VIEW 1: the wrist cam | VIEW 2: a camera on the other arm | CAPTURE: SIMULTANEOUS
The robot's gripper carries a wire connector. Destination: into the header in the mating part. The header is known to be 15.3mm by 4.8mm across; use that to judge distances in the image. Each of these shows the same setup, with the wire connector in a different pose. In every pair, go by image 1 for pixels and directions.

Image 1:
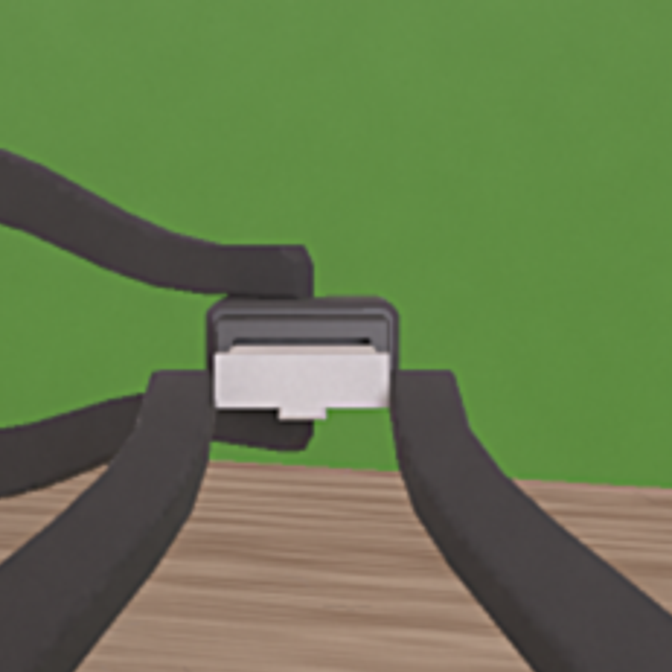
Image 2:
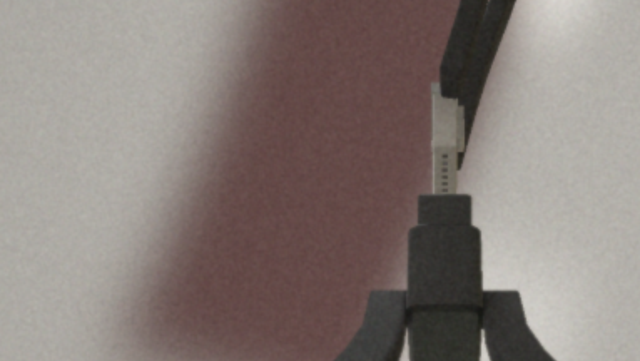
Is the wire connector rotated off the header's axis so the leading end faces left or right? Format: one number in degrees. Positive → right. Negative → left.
0
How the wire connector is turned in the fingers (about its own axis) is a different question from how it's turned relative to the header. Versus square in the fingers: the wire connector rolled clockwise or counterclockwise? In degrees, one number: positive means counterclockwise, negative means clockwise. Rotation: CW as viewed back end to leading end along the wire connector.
0
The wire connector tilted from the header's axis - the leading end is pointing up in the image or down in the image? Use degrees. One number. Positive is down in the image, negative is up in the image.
0
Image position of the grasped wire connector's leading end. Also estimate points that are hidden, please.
(302, 367)
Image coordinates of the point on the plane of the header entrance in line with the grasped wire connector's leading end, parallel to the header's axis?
(302, 358)
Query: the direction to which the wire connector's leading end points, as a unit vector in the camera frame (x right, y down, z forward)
[0.02, -0.04, 1.00]

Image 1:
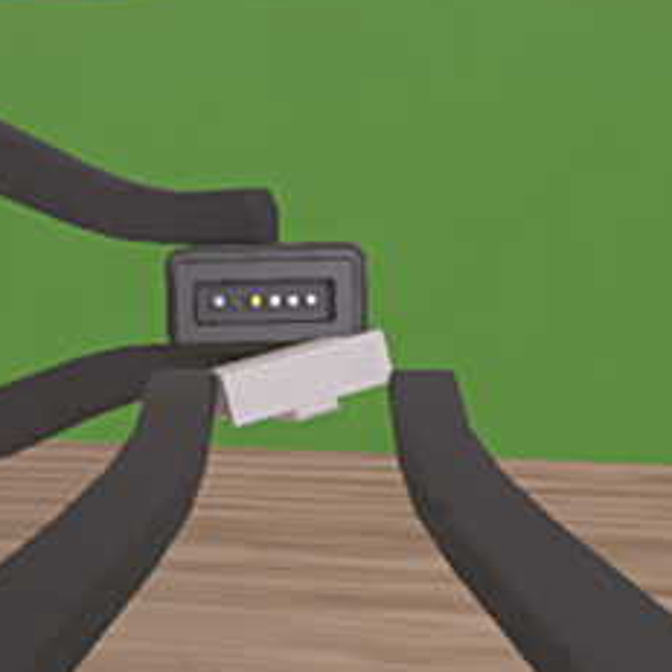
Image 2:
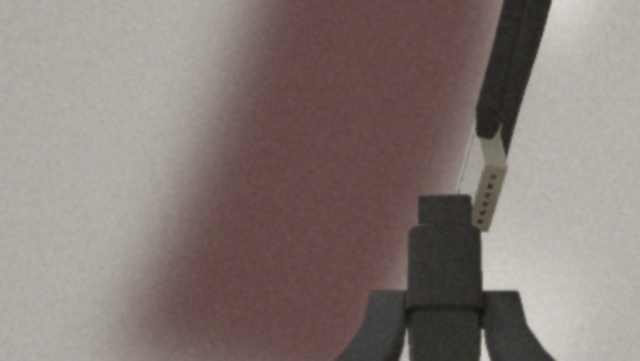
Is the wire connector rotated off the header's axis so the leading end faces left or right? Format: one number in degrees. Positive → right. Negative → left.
-17
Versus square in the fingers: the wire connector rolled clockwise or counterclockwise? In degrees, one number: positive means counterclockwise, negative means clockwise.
15
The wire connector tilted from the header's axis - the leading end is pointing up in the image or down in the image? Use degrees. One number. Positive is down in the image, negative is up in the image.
5
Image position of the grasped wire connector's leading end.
(265, 376)
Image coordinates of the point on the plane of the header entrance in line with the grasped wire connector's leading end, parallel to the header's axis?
(266, 372)
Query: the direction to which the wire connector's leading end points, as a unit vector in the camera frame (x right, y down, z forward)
[-0.28, 0.04, 0.96]

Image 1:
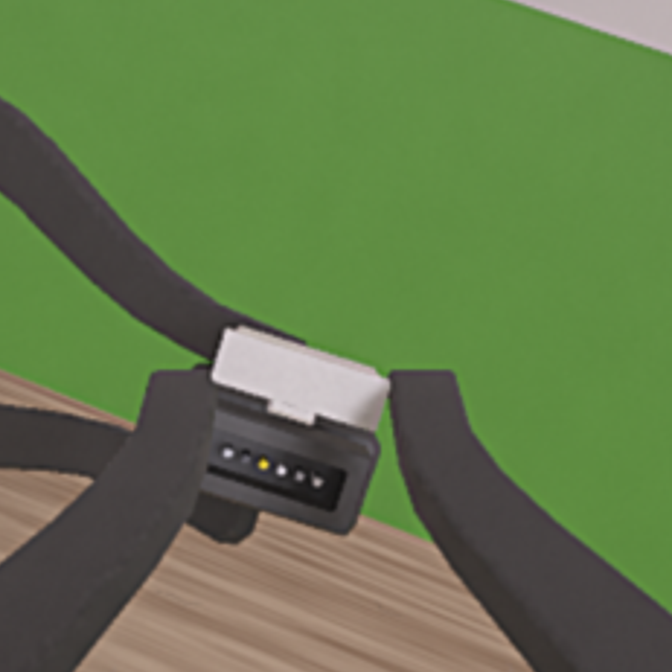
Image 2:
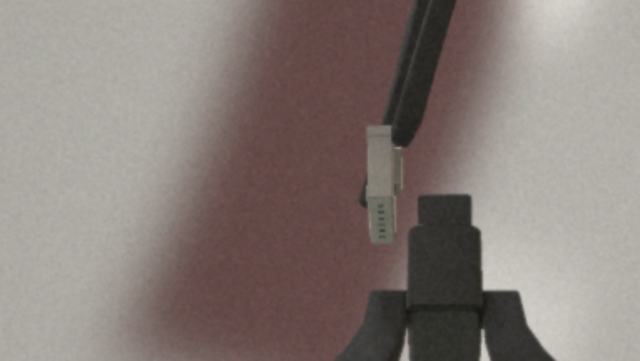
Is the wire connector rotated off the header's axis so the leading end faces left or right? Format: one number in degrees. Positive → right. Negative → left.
3
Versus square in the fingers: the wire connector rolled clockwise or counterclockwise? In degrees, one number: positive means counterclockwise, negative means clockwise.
-18
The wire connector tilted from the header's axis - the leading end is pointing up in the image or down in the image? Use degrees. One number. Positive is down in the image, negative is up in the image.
2
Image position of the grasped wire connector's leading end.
(301, 367)
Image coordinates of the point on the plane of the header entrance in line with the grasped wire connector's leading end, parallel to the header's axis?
(300, 367)
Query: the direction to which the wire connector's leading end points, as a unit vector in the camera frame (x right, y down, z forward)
[0.02, -0.04, 1.00]

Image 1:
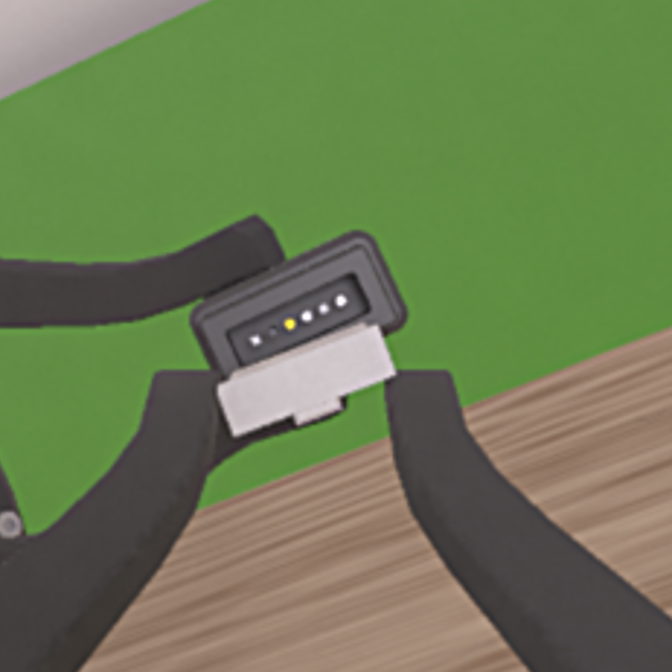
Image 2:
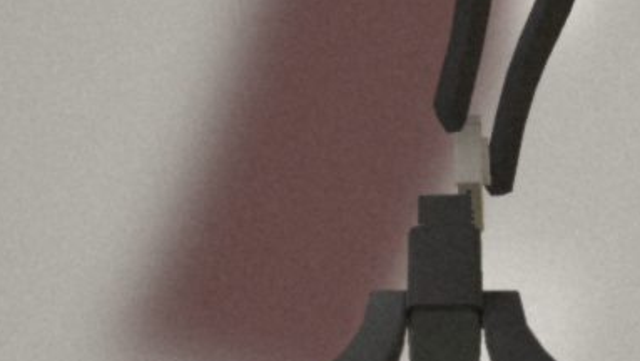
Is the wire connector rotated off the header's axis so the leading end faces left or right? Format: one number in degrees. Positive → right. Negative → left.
0
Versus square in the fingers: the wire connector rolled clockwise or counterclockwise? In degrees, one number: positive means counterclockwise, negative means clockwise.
21
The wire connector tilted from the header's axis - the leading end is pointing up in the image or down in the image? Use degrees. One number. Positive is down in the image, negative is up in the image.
0
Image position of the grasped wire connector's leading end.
(305, 367)
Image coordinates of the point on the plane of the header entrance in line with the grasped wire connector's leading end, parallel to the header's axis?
(305, 365)
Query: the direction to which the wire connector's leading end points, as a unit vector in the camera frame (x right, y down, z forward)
[0.02, -0.04, 1.00]

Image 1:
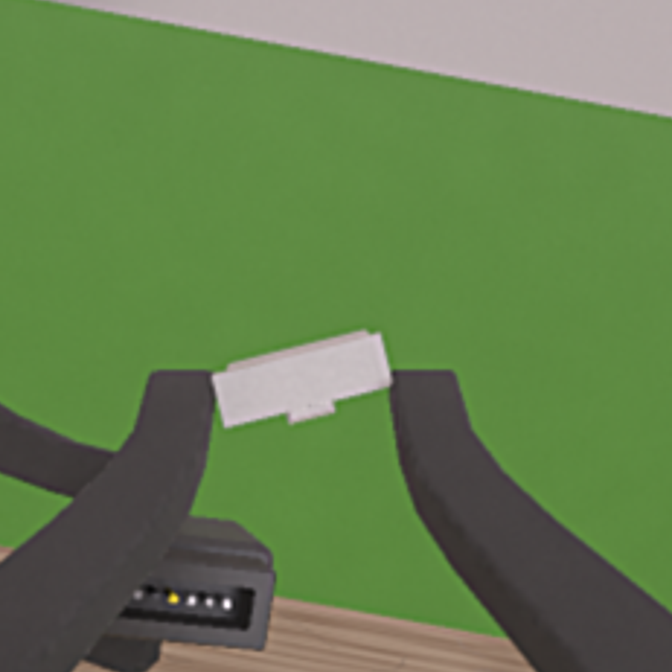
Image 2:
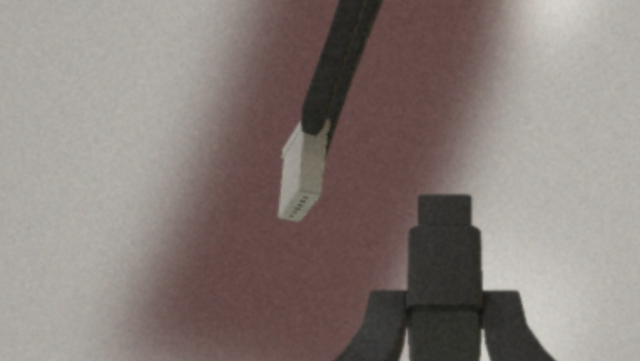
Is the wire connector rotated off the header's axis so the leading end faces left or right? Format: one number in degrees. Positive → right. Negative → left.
14
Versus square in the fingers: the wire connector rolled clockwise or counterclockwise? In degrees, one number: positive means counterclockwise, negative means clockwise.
14
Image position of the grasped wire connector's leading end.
(302, 367)
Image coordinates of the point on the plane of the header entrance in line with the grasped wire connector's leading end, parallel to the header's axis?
(281, 360)
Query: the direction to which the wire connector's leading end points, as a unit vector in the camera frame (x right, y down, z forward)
[0.02, -0.04, 1.00]
